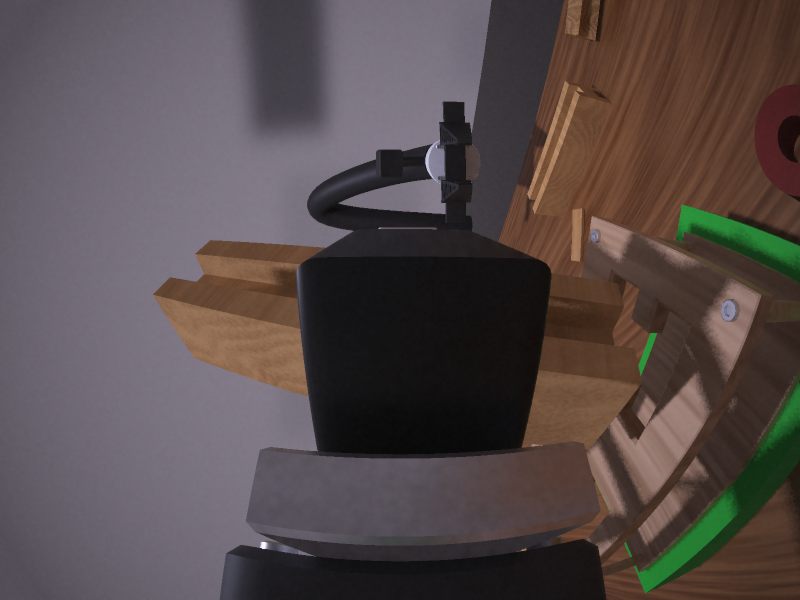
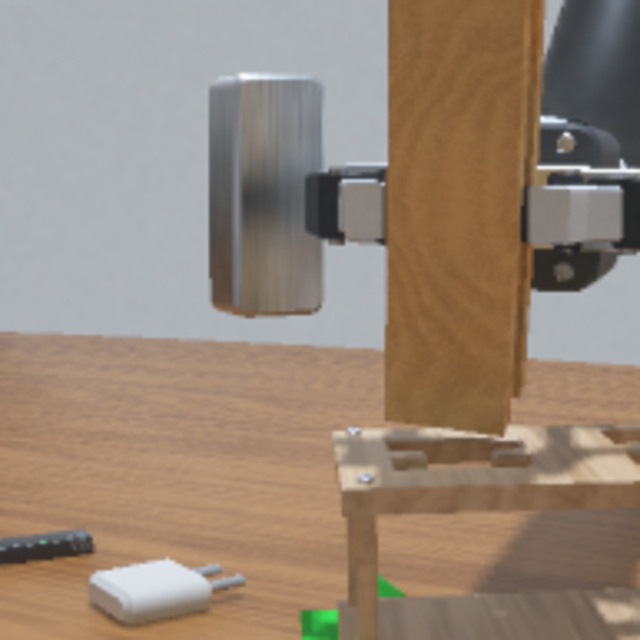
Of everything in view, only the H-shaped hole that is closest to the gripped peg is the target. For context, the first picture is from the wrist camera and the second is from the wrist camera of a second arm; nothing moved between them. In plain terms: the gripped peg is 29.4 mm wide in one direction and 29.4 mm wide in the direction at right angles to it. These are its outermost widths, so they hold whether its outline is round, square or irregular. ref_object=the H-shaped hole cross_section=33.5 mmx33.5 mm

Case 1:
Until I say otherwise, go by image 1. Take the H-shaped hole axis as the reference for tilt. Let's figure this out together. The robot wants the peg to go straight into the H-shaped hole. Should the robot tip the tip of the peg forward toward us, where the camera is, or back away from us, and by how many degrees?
Back away from us, 15 degrees.
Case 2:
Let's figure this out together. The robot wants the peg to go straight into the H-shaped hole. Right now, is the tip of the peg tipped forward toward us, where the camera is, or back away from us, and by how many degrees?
Forward toward us, 15 degrees.
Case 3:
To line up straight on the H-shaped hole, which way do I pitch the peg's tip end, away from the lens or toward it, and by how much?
Away from the lens, 15°
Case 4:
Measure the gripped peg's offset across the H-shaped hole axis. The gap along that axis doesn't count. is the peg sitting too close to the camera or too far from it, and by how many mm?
too close to the camera, 5 mm
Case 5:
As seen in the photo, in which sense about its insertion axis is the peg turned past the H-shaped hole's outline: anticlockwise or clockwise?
clockwise
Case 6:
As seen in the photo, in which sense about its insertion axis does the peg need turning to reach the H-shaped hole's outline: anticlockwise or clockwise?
anticlockwise
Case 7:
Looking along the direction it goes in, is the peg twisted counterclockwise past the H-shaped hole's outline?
No.
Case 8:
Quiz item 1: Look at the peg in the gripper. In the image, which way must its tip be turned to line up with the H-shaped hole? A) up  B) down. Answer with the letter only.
A
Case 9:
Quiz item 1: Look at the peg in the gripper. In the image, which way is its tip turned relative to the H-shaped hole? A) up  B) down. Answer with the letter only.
B
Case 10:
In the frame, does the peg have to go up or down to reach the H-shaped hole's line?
It has to go up in the frame.
